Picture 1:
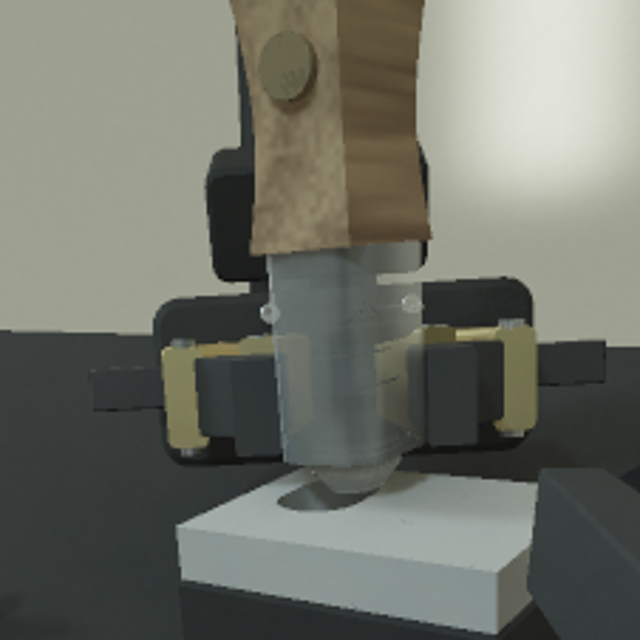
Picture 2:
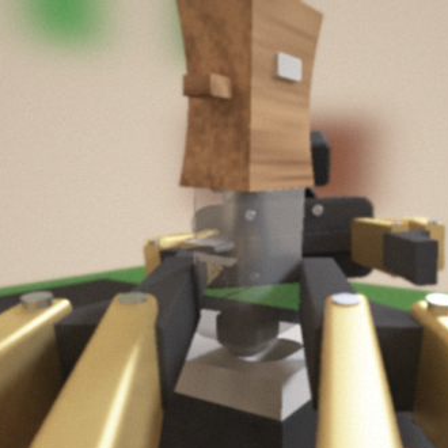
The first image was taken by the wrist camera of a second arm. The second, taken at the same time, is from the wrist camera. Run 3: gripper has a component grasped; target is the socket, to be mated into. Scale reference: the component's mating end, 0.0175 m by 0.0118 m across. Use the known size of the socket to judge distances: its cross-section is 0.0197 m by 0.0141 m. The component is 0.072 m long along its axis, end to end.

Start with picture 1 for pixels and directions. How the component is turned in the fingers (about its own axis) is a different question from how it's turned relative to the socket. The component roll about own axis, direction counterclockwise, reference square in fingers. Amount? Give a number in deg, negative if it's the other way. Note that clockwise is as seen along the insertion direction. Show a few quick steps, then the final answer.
Across its leading end, its midline runs from (340, 485) to (376, 487)
Square in the fingers, that would run from (337, 487) to (379, 484)
So it's rolled about 31° clockwise
Answer: -31

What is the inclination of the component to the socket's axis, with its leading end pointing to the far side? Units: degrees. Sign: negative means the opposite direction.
-3

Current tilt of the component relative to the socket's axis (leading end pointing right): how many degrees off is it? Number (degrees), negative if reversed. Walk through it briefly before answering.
Leading end at (358, 486)
50 mm back along its center line: (339, 162)
If it were straight, that would be at (346, 161)
The difference has a component of 6.5 px left
At about 6.72 px/mm, that's 6.5 / 6.72 = 1.0 mm
Its top leans asin(1.0 / 50) = 1° that way, so its leading end points right
Answer: 1
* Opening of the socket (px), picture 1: (329, 494)
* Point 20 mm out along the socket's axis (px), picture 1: (323, 372)
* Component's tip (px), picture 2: (248, 349)
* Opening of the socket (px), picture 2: (268, 348)
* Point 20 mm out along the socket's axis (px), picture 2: (269, 267)
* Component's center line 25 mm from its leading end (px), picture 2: (249, 246)
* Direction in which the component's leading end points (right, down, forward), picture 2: [-0.03, 0.95, 0.32]
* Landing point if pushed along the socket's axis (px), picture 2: (248, 351)
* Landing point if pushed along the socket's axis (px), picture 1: (358, 489)
